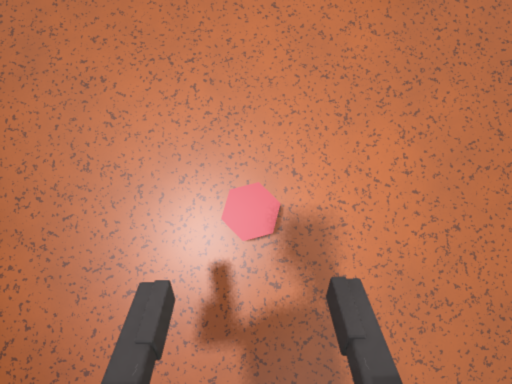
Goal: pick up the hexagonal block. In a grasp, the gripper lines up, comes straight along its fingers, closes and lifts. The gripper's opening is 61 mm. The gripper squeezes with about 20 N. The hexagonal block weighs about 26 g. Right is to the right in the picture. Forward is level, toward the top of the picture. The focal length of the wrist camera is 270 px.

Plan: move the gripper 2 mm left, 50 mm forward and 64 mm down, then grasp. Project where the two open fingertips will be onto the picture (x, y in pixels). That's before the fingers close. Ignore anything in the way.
[201, 192] and [294, 191]

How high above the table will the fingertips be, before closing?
22 mm

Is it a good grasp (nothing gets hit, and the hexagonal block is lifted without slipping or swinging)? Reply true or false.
true

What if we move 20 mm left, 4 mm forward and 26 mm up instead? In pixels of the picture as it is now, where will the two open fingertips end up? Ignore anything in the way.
[81, 290] and [284, 286]

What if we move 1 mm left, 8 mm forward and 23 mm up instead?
[149, 275] and [342, 272]

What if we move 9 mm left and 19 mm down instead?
[164, 282] and [296, 279]

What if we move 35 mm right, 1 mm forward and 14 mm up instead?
[264, 294] and [438, 291]

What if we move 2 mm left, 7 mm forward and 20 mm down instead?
[182, 266] and [311, 264]

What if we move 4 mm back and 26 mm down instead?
[188, 288] and [313, 286]

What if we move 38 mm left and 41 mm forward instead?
[85, 186] and [232, 185]

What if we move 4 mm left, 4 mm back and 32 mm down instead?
[182, 285] and [302, 283]
